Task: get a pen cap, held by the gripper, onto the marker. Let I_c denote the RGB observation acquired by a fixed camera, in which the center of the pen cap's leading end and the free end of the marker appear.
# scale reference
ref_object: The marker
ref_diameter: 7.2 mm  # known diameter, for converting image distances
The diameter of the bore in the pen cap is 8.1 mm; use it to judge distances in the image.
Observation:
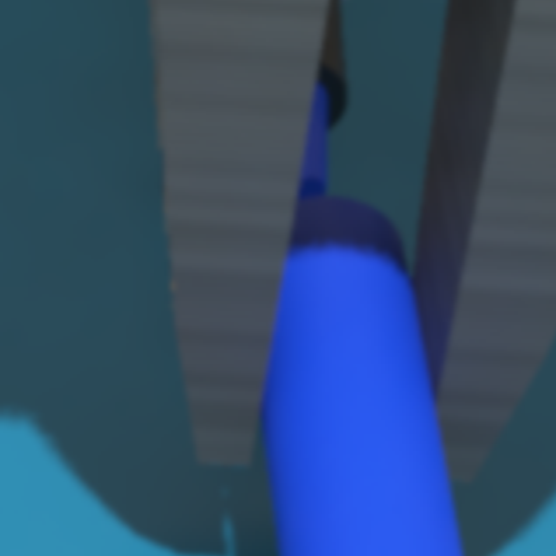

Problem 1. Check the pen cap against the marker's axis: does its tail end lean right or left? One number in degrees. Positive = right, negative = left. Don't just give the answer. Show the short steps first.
Leading end at [322, 260]
20 mm back along its center line: [352, 448]
If it were straight, that would be at [342, 448]
The difference has a component of 10.1 px right
At about 16.86 px/mm, that's 10.1 / 16.86 = 0.6 mm
Its tail end leans asin(0.6 / 20) = 2° that way, so its leading end points left
Answer: +2

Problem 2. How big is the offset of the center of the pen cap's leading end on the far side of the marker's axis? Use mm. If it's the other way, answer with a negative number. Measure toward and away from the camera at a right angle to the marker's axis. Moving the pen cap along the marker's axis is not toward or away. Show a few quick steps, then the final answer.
Leading end at [322, 260], marker at [309, 190]
Gap along the axis ≈ 11.3 mm
Pushed straight on, it lands at [312, 163]
Its miss has a component of 26.7 px closer to the camera
Scale that way ≈ 12.53 px/mm
Offset = 26.7 / 12.53 = 2.1 mm
Answer: -2.1
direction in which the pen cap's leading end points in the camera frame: [0.07, -0.59, 0.80]
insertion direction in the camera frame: [0.10, -0.59, 0.80]
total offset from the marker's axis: 2.2 mm
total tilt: 2°
